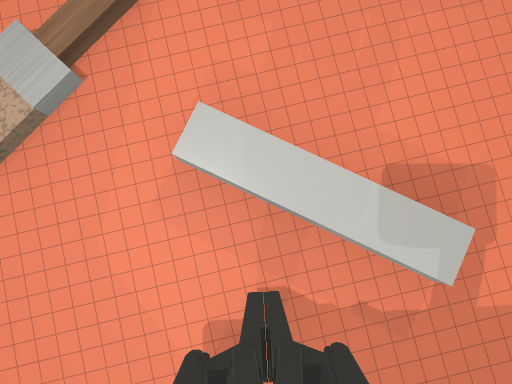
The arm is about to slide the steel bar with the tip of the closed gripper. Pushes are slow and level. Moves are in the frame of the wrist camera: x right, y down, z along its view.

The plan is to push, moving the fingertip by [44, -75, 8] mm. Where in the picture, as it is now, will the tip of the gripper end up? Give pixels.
[355, 155]

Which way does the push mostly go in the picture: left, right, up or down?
up

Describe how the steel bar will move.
It slides, and turns counterclockwise by about 30° (seen from above).

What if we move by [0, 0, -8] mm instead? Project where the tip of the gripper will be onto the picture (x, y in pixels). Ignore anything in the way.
[265, 322]

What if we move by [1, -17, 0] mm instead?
[266, 279]

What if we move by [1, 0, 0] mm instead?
[267, 315]

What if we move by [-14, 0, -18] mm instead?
[232, 330]
